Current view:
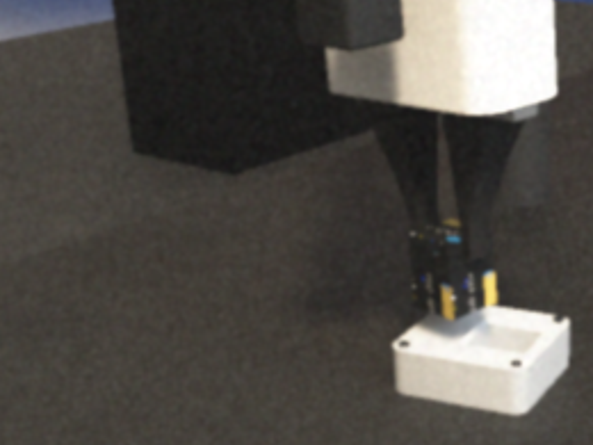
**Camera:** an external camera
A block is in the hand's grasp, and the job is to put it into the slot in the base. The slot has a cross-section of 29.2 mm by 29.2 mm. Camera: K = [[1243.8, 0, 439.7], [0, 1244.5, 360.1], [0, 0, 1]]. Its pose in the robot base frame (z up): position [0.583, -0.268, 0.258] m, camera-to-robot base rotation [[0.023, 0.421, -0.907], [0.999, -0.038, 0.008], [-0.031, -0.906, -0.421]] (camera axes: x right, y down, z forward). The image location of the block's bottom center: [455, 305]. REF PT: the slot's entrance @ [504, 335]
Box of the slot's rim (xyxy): [463, 319, 544, 352]
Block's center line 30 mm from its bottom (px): [450, 244]
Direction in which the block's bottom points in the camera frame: [0.08, 0.91, 0.40]
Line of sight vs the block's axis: 69 degrees
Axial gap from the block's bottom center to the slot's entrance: 14 mm
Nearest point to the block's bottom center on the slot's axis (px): [504, 307]
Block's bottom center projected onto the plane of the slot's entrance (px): [456, 333]
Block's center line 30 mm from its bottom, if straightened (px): [453, 244]
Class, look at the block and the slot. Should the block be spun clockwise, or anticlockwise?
anticlockwise
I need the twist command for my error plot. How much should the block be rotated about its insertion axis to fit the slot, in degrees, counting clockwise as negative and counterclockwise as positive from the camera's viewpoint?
22°
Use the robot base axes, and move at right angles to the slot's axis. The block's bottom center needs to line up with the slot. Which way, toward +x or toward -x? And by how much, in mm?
Hard to tell from this view: somewhere between 3 mm -x and 9 mm +x. I'd look again from closer, or from another side.
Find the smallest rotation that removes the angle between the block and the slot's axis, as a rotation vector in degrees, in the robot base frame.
[-3, 1, 0]
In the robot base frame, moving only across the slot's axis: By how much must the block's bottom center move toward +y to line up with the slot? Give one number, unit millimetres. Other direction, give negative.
23
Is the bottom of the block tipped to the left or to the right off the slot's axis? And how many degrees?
Right, 3 degrees
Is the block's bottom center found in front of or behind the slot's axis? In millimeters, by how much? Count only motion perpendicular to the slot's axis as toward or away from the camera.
Hard to tell from this view: probably between 2 mm in front and 9 mm behind. I'd look again from closer, or from another side.
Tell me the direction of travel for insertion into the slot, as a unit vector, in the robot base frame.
[0.00, 0.00, -1.00]
